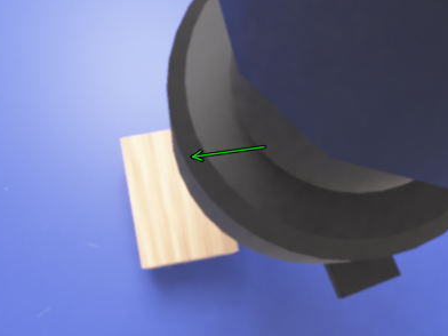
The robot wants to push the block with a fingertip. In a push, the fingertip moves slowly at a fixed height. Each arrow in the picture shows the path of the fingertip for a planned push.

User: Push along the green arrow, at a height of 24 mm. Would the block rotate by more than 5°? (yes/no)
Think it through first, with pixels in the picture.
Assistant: The push goes from (264, 146) to (192, 156).
In the picture, it goes mostly left.
The center of mass is at (178, 199).
The push's line passes above the center of mass.
Pushing left, above the center of mass, turns it counterclockwise.
Answer: yes
